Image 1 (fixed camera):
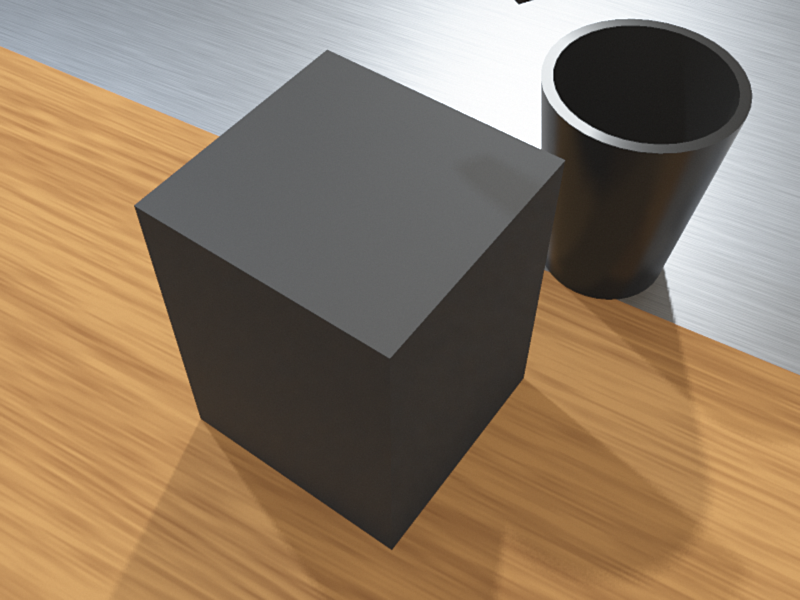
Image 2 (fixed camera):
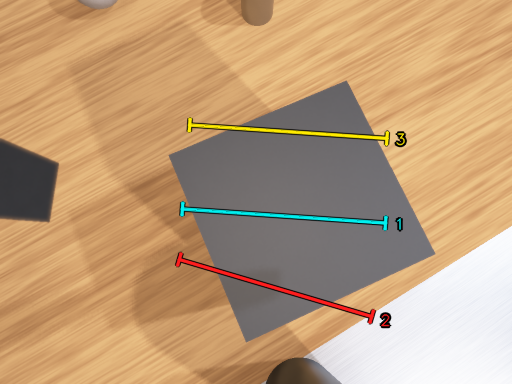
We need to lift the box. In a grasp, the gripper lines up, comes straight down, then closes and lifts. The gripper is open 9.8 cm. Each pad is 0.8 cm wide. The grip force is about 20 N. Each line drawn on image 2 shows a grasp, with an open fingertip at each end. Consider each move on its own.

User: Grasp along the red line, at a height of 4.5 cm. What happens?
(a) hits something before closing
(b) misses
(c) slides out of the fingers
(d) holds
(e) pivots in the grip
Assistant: c

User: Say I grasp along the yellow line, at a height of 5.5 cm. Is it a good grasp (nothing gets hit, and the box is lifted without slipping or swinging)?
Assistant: No
